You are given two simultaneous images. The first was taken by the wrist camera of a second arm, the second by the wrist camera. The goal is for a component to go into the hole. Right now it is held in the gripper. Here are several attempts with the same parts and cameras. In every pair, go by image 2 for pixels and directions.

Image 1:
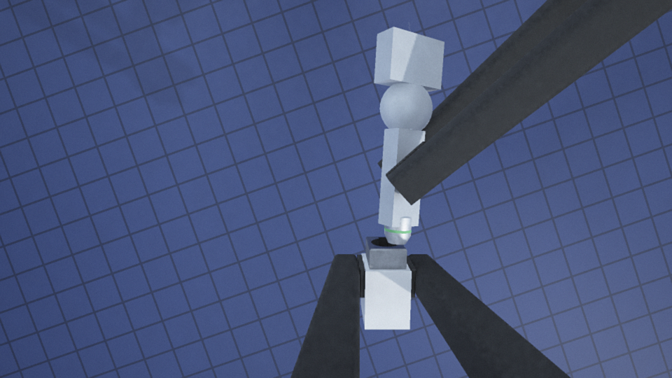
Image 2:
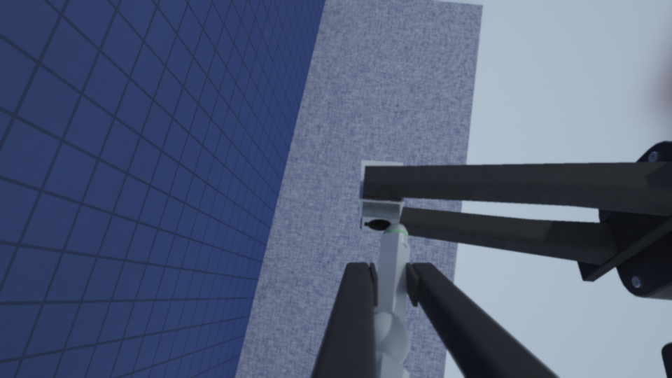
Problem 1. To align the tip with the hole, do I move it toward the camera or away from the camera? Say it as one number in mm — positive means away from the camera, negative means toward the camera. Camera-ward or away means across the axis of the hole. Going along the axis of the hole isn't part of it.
2.2

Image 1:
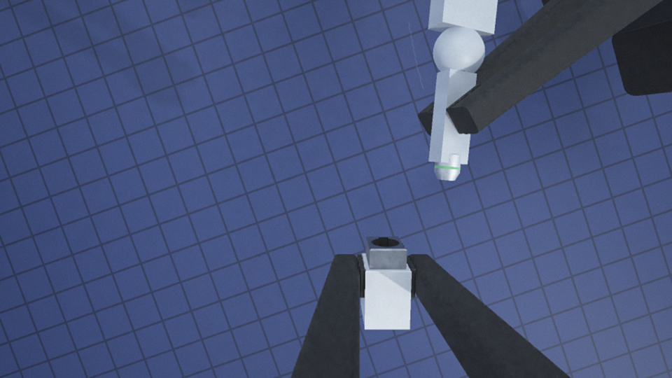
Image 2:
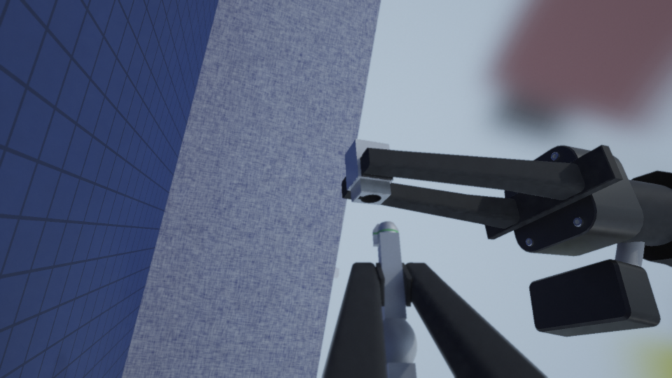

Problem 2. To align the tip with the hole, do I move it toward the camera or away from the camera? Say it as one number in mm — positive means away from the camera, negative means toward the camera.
22.1

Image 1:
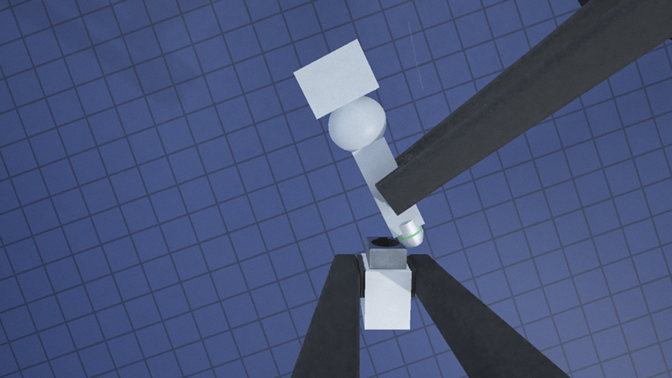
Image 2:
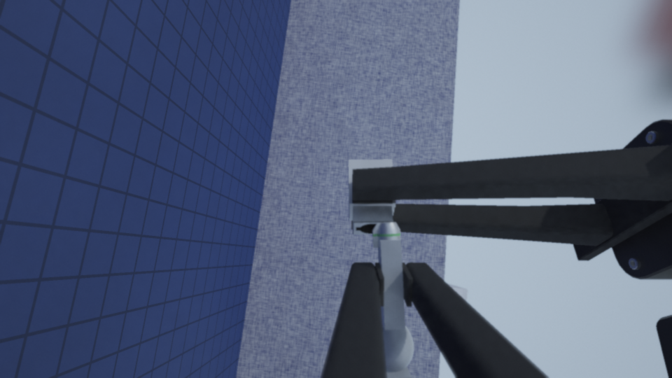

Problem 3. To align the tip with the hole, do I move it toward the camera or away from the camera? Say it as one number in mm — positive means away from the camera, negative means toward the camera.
8.8

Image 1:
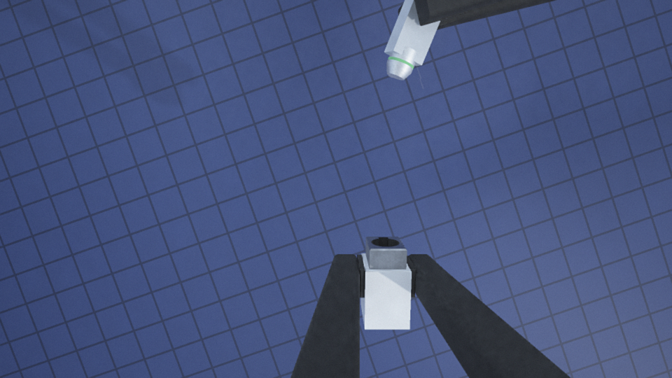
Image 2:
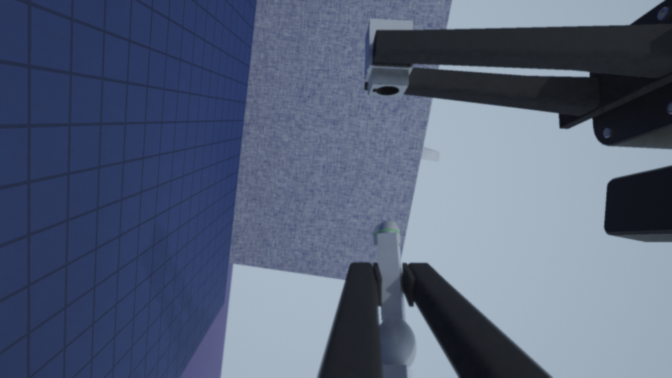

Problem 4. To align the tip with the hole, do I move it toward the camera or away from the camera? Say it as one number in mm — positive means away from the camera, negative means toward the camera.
2.1

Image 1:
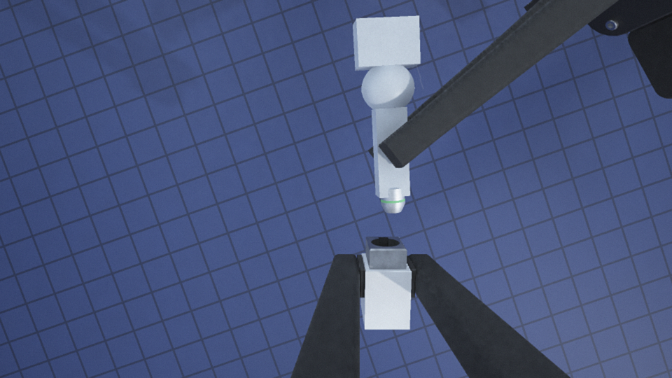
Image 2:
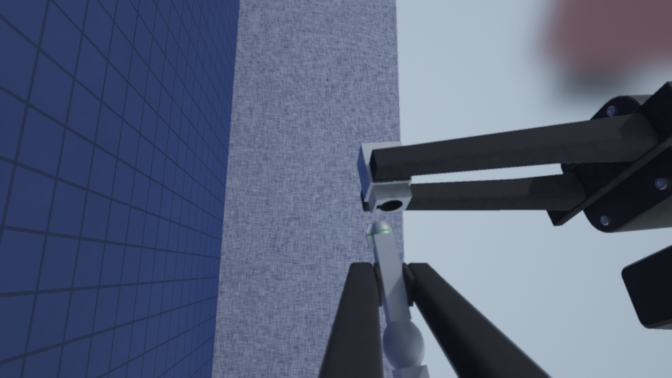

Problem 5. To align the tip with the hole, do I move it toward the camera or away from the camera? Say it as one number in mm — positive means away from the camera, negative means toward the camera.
6.1
